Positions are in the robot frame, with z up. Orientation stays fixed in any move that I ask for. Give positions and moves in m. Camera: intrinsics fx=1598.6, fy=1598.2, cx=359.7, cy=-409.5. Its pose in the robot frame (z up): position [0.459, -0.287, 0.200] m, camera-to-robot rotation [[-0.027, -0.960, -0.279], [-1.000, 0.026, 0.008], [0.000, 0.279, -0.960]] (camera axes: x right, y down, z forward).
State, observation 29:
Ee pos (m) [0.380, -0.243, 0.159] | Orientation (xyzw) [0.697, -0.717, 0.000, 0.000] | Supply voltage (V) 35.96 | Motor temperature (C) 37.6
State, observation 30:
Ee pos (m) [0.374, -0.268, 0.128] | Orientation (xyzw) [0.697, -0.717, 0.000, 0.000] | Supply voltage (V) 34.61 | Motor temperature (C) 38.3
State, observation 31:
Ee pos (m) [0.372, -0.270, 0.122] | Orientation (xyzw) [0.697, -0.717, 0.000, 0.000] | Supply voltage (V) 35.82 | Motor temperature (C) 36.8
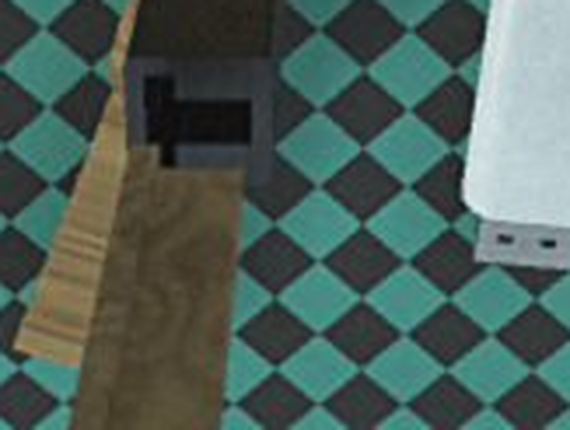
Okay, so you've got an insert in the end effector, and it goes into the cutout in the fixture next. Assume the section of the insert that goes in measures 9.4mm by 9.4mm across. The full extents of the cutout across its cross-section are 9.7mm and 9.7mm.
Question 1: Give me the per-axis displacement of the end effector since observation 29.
[-0.008, -0.027, -0.037]
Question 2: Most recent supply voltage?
35.82 V
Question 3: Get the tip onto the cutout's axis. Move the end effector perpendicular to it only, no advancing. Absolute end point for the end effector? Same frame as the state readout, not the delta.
[0.372, -0.270, 0.122]
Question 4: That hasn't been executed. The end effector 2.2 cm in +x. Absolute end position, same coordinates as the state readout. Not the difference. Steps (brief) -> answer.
Now at [0.372, -0.270, 0.122]
Move by [0.022, 0.000, 0.000]
x: 0.372 + 0.022 = 0.394
y: -0.270 + 0.000 = -0.270
z: 0.122 + 0.000 = 0.122
So: [0.394, -0.270, 0.122]
